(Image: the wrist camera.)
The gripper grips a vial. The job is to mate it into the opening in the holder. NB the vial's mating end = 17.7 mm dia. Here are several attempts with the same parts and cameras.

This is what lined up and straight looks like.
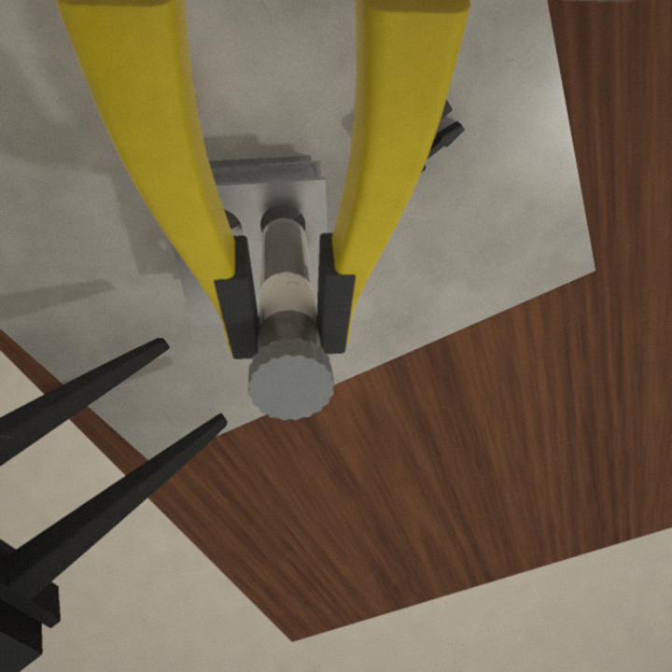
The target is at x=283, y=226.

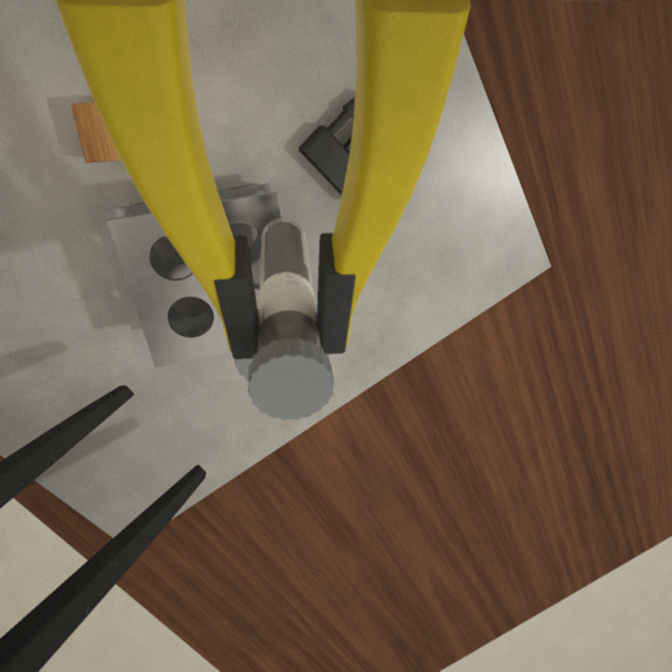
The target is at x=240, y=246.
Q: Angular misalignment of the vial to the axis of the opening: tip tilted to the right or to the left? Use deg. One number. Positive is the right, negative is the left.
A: 11

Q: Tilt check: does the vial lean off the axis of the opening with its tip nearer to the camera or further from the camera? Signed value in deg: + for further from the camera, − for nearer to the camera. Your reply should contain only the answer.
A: -7

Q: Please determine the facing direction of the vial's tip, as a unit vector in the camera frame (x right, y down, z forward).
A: [-0.12, -0.57, 0.81]
